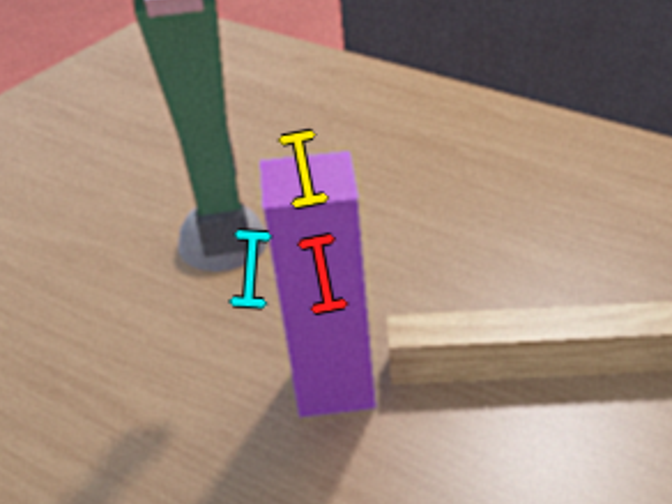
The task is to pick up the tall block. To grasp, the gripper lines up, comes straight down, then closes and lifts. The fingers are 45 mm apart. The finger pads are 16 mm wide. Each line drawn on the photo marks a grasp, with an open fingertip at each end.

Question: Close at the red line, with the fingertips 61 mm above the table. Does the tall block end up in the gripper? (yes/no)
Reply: yes
